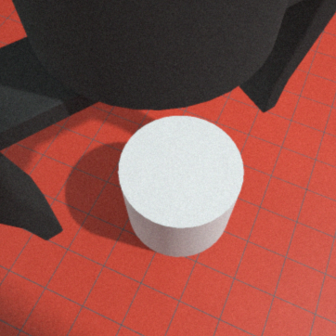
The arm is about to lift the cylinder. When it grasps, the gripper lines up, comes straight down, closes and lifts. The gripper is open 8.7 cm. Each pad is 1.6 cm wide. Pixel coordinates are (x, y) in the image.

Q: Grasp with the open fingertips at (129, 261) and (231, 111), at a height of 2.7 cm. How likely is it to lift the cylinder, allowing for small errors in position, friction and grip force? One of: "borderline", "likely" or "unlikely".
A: likely
